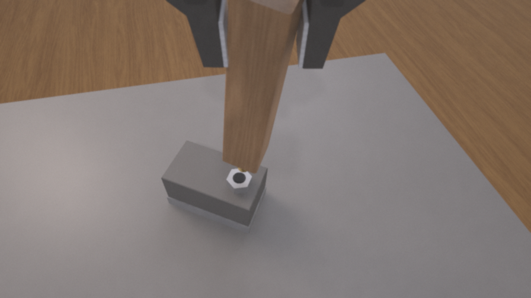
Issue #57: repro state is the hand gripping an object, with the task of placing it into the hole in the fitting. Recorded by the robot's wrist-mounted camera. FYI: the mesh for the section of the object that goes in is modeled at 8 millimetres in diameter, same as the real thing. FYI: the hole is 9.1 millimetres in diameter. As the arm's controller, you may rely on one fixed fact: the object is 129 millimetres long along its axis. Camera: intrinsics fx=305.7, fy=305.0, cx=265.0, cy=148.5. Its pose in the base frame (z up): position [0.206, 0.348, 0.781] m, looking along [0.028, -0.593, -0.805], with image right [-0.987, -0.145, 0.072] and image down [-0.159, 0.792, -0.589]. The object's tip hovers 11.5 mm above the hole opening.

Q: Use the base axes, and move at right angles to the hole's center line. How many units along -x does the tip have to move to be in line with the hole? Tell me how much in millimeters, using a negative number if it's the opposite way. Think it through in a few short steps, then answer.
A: Move right ≈ -2.8 mm, along [-0.98, -0.18, 0.00]
Move farther from the camera ≈ -1.4 mm, along [0.18, -0.98, 0.00]
x: -2.8 × -0.98 + -1.4 × 0.18 = 2.5 mm
So: -2.5

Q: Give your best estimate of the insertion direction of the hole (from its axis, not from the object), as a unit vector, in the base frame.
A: [0.00, 0.00, -1.00]

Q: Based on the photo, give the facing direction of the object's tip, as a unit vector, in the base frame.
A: [0.07, -0.14, -0.99]

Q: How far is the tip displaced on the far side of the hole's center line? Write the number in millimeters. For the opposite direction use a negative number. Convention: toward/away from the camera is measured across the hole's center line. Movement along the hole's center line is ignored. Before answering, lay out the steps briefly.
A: Tip at [243, 167], hole at [239, 177]
Gap along the axis ≈ 11.5 mm
Pushed straight in, it lands at [243, 176]
Its miss has a component of 1.7 px farther from the camera
Scale that way ≈ 1.25 px/mm
Offset = 1.7 / 1.25 = 1.4 mm
So: 1.4

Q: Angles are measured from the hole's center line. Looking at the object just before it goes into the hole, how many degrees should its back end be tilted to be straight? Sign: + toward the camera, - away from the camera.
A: -9°

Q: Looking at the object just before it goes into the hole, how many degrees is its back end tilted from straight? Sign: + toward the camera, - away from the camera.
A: +9°
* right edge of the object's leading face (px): [249, 167]
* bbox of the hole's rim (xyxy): [232, 172, 245, 183]
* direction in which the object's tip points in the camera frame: [-0.12, 0.46, 0.88]
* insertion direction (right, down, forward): [-0.07, 0.59, 0.80]
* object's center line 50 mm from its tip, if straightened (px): [244, 116]
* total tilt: 9°
